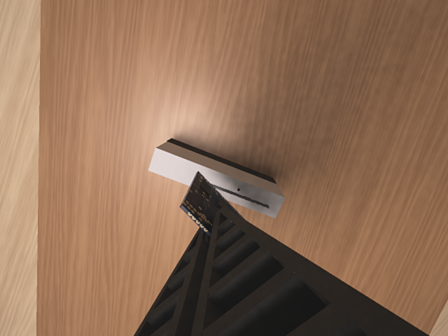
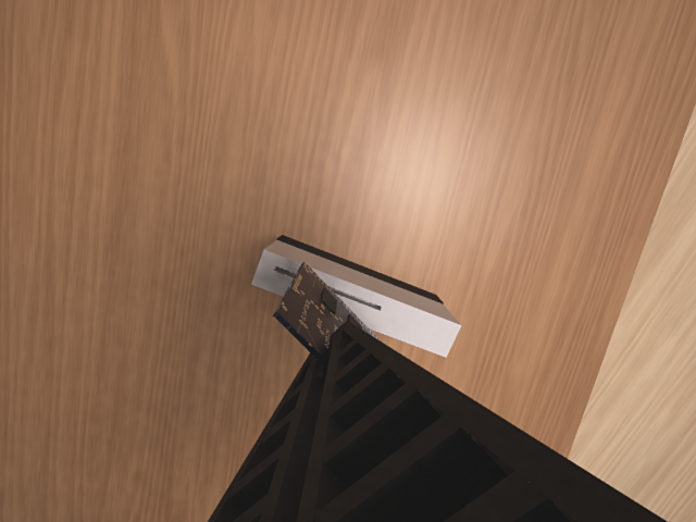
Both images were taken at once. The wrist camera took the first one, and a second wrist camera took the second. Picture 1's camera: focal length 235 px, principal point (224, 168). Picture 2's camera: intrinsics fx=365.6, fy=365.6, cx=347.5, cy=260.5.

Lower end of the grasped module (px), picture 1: (225, 200)
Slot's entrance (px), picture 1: (236, 194)
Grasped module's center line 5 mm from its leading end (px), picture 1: (225, 203)
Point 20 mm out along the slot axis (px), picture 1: (237, 205)
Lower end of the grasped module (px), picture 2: (346, 307)
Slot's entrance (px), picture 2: (328, 289)
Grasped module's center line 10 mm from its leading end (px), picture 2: (346, 316)
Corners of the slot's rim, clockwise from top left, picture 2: (276, 266), (381, 306), (379, 310), (274, 270)
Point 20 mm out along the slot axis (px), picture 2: (326, 302)
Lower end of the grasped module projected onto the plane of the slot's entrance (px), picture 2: (346, 295)
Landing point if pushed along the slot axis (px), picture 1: (225, 190)
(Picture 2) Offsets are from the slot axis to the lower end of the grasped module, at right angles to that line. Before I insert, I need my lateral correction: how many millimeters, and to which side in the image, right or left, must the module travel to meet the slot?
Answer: 8.2 mm, left
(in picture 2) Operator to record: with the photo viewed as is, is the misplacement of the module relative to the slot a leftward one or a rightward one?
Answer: Rightward
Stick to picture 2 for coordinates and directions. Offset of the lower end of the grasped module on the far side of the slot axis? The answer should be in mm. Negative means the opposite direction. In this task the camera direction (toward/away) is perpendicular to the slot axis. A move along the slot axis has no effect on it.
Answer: 2.3
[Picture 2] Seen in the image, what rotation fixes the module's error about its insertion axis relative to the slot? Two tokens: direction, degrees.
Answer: anticlockwise 26
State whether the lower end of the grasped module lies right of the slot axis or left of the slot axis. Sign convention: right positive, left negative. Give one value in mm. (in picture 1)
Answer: -7.8
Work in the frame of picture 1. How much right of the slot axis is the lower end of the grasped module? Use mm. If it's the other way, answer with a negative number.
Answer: -7.8
